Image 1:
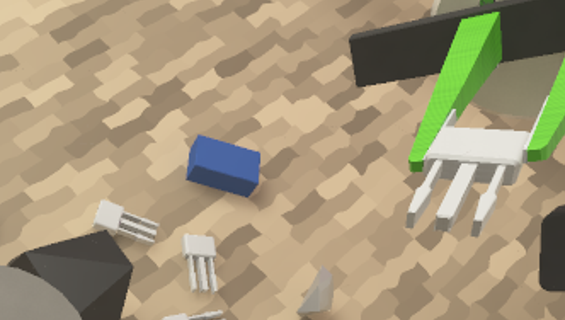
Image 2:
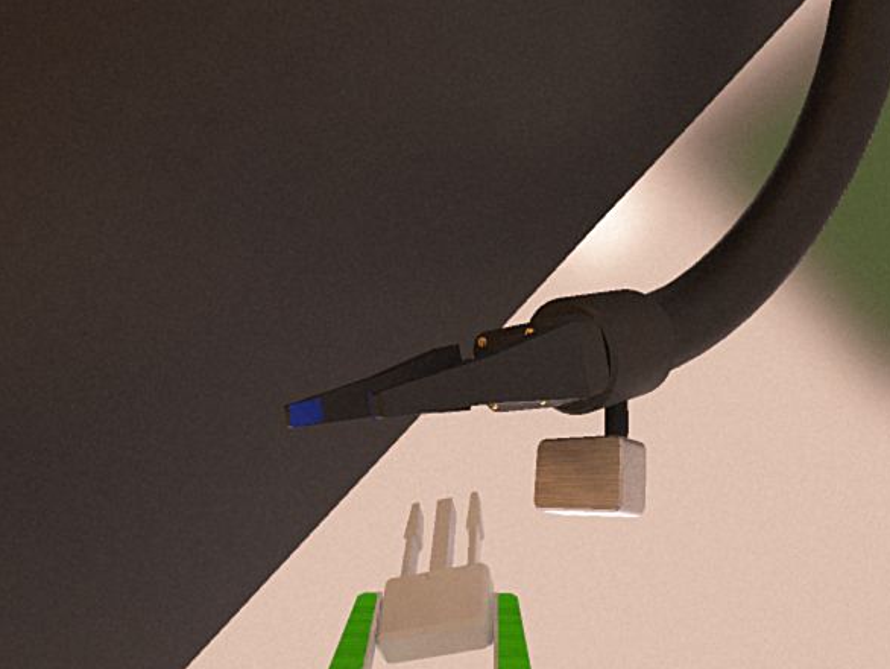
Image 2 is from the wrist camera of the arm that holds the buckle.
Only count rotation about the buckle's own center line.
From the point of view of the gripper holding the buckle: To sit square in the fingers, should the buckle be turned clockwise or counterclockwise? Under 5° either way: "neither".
Clockwise
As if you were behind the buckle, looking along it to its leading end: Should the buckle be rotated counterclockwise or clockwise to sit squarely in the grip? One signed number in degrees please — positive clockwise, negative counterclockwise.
13
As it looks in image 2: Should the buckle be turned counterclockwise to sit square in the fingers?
No
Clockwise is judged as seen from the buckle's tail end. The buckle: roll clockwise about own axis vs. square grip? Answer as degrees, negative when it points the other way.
-13
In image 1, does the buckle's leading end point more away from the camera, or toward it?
Toward
